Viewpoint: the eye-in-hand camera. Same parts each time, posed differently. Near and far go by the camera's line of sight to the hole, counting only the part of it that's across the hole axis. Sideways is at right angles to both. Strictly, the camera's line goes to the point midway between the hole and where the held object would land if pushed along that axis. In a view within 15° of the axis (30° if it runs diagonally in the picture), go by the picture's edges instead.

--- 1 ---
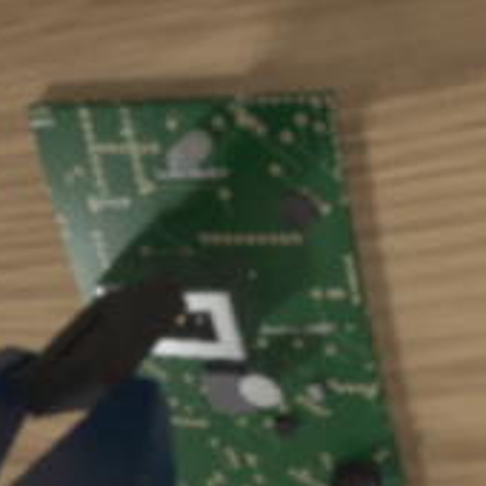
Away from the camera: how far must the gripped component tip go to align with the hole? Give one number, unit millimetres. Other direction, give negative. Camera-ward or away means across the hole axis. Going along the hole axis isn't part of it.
2.1
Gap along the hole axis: 0.8 mm

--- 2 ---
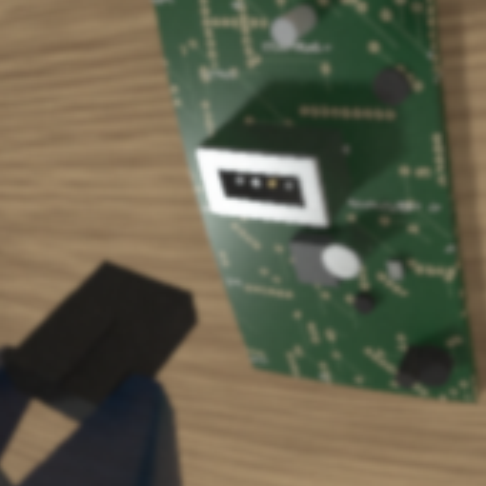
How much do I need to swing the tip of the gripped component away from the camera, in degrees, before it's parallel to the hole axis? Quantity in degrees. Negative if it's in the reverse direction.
0.0
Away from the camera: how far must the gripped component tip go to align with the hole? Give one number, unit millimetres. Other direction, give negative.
-7.9
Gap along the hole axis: 22.6 mm

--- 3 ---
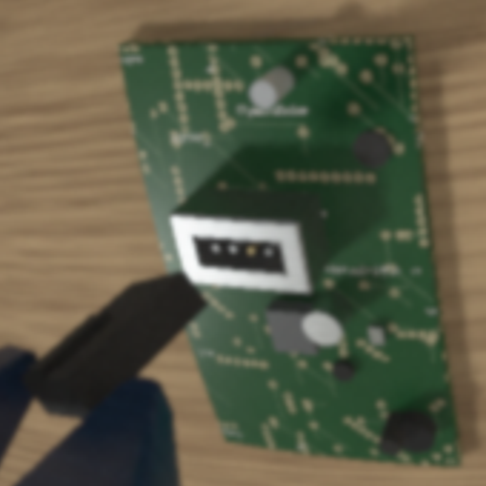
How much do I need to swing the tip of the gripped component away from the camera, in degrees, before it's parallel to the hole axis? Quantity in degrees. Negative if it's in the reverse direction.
15.0
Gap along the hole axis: 13.6 mm

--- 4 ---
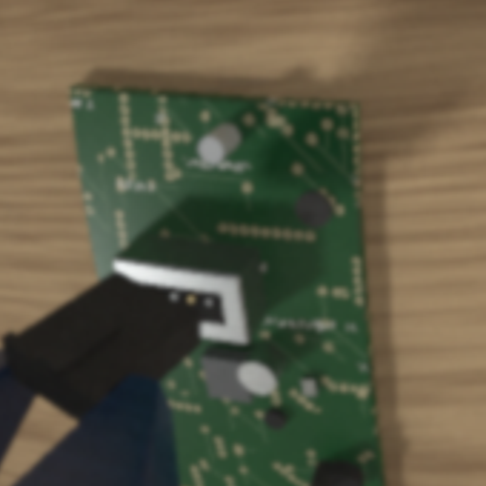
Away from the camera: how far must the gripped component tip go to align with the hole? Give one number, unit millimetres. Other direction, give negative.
4.3
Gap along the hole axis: 8.2 mm

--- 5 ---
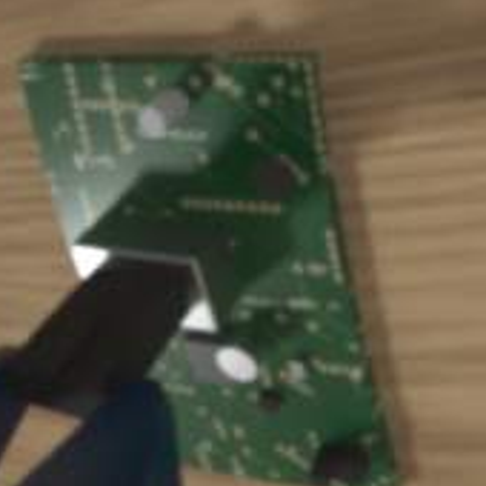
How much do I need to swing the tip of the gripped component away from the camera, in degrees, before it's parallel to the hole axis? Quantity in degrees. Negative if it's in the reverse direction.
0.0
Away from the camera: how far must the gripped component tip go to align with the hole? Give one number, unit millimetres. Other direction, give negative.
0.0
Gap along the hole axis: 0.1 mm

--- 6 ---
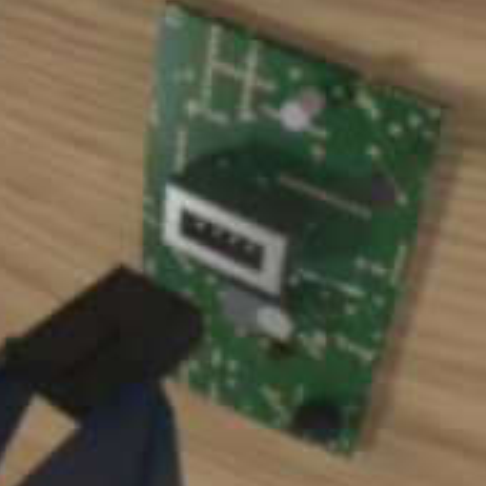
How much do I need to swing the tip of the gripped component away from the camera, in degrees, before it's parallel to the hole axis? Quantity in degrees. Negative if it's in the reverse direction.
3.7
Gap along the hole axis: 16.5 mm
